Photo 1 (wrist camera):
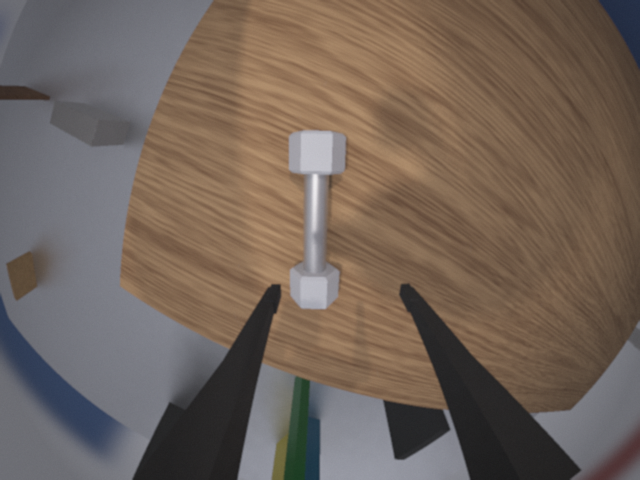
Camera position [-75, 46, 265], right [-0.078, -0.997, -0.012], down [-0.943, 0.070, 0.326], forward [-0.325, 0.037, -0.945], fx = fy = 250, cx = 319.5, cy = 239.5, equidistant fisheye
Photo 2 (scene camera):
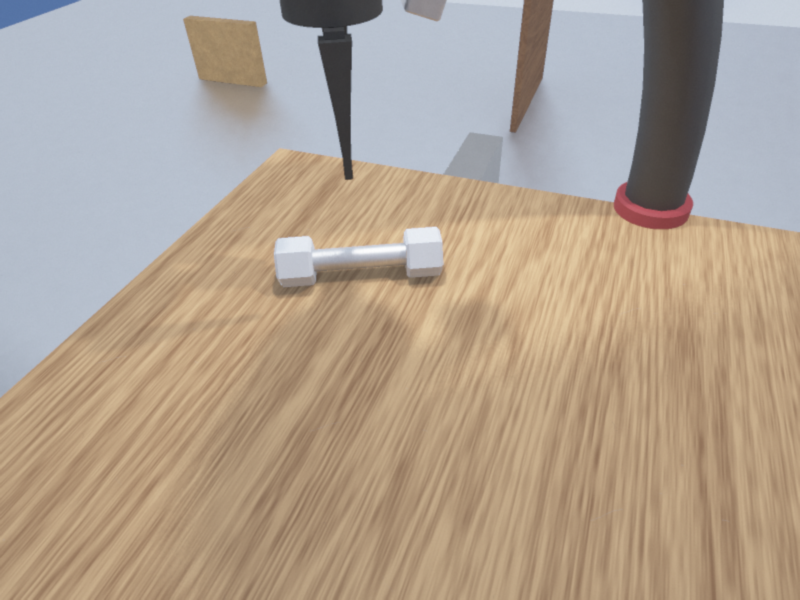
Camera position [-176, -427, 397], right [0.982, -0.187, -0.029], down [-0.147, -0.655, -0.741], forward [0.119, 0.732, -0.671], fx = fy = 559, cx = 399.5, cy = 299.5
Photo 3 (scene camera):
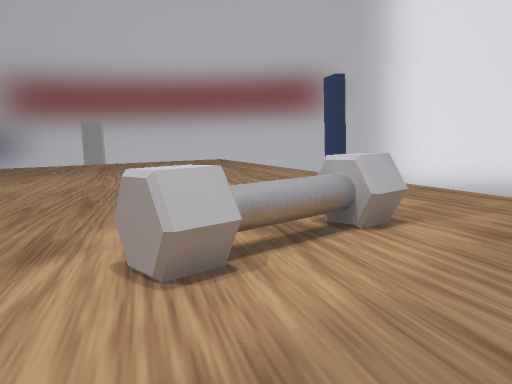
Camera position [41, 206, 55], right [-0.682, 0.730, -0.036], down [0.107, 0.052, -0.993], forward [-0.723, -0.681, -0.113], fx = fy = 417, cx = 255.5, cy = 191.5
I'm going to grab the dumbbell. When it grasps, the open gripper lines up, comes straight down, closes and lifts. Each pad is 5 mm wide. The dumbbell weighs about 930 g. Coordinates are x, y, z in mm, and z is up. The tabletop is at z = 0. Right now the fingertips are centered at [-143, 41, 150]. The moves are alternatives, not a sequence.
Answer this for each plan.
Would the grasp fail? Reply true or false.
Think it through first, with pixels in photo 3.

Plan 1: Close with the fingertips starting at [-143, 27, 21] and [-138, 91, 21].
Open fingertips: [250, 200] and [333, 209]
Their height above the table: 21 mm
Way in: clear.
The fingers overlap it by 14 mm from their tips.
Width at the pads: 23 mm
Once gripped, the pads press on it head-on.
Weight: about 930 g
Center of mass: [284, 200], 2 mm horizontally from the middle of where it's gripped
The pads can hold that.
Answer: false

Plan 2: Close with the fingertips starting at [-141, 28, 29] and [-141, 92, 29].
Open fingertips: [247, 187] and [338, 192]
Their height above the table: 29 mm
Way in: clear.
The fingers overlap it by 6 mm from their tips.
They meet a corner or a slope.
That's too steep for friction to hold.
Answer: true

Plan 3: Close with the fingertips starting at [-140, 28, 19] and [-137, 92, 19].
Open fingertips: [247, 204] and [333, 213]
Their height above the table: 19 mm
Way in: clear.
The fingers overlap it by 16 mm from their tips.
Width at the pads: 24 mm
Once gripped, the pads press on it head-on.
Weight: about 930 g
Center of mass: [284, 200], 1 mm horizontally from the middle of where it's gripped
The pads can hold that.
Answer: false

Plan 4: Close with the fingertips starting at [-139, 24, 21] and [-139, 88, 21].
Open fingertips: [241, 201] and [328, 209]
Their height above the table: 21 mm
Way in: clear.
The fingers overlap it by 15 mm from their tips.
Width at the pads: 24 mm
Once gripped, the pads press on it about 5° from head-on.
Weight: about 930 g
Center of mass: [284, 200], 1 mm horizontally from the middle of where it's gripped
The pads can hold that.
Answer: false

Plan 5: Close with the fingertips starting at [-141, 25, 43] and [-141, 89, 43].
Open fingertips: [243, 165] and [332, 166]
Their height above the table: 43 mm
Way in: clear.
Between the pads: nothing. They close 8 mm short of it.
Answer: true
